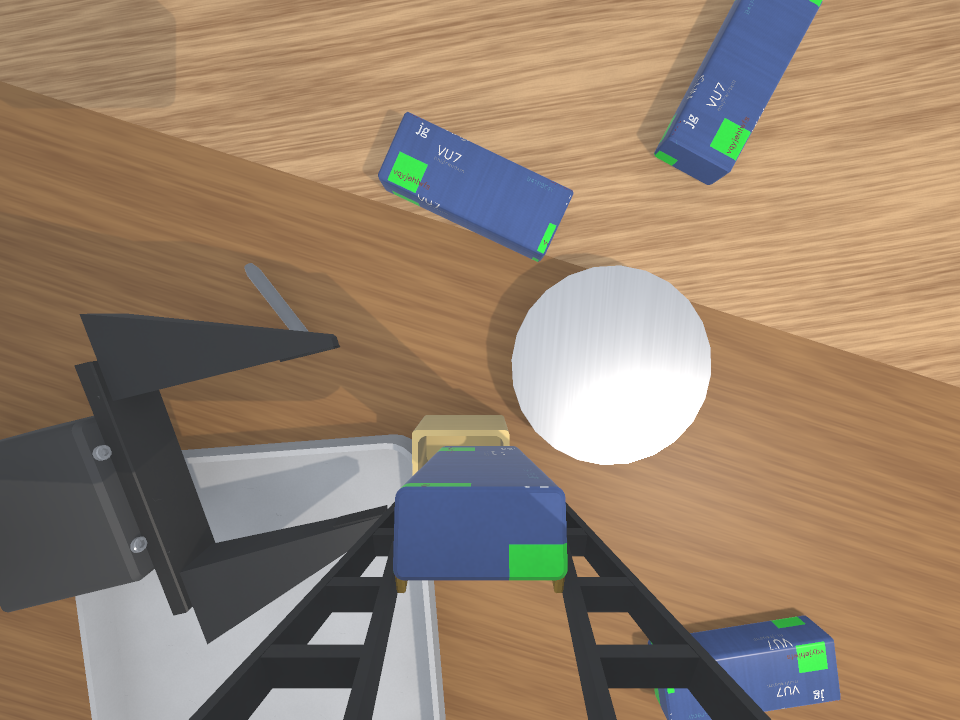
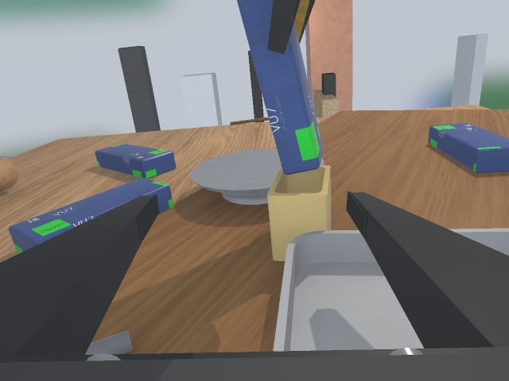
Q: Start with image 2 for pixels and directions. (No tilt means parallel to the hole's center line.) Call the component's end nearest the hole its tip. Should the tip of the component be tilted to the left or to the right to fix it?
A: The tip should be tilted to the left.

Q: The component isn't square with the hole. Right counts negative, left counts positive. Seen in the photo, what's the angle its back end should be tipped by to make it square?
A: -11°

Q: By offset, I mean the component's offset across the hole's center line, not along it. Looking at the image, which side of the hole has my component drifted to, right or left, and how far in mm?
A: Right, 1.9 mm

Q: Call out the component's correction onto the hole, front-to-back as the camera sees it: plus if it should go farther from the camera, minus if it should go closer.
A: -7.1 mm

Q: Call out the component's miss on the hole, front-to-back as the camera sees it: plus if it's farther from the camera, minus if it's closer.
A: +7.1 mm
